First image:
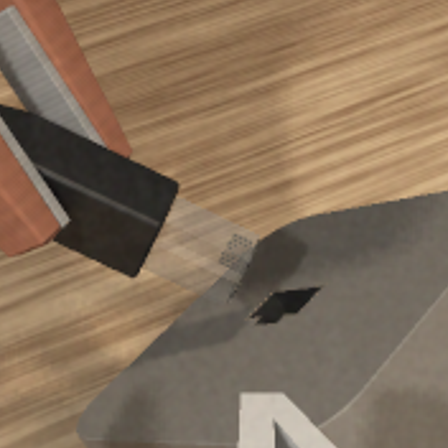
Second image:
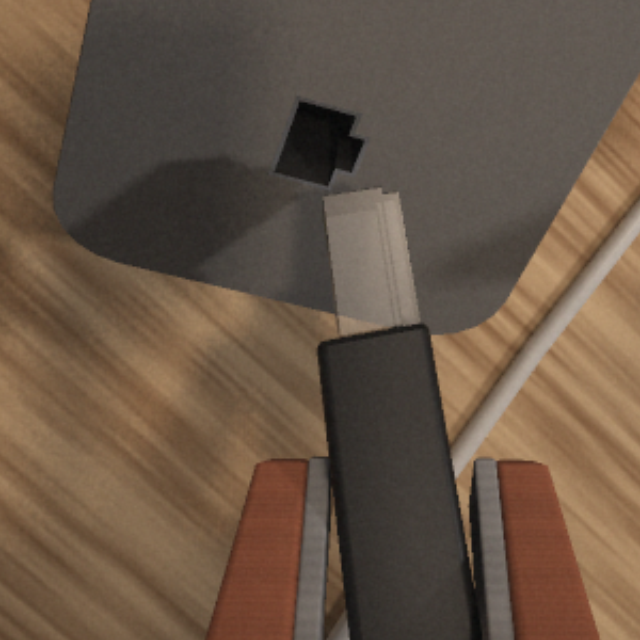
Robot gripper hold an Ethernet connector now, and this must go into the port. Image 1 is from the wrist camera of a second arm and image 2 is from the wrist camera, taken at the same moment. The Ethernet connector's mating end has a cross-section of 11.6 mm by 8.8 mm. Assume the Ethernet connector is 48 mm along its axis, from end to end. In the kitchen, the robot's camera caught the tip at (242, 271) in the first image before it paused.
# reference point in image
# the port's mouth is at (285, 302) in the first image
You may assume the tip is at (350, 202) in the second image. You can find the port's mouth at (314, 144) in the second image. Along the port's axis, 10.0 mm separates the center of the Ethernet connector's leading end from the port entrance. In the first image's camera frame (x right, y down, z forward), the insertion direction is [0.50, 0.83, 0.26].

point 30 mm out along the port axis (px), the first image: (193, 153)
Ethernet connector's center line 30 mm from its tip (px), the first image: (73, 191)
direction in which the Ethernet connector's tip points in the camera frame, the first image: [0.90, 0.43, 0.07]
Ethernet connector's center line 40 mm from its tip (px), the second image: (409, 617)
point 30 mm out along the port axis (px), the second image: (284, 348)
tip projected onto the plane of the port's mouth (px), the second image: (355, 146)
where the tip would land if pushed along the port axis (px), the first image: (273, 320)

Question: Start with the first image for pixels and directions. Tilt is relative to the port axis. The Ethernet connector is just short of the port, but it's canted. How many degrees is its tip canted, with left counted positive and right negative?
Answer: -32.7°

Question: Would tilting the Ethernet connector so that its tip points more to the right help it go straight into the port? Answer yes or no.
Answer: no

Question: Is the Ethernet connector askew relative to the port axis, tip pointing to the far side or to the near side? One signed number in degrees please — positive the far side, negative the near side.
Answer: -11.5

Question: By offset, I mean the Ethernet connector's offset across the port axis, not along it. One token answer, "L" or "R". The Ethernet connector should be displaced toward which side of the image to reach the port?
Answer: R

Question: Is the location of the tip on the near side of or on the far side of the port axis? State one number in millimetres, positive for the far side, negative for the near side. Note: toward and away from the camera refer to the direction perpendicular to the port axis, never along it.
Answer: -4.1

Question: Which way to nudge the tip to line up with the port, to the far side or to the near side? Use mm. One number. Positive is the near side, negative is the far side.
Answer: -4.1

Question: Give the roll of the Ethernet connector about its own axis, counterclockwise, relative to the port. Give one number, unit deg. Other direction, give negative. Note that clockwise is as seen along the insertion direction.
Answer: 17.4

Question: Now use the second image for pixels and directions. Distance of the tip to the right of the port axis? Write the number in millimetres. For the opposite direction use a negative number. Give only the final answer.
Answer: 5.3
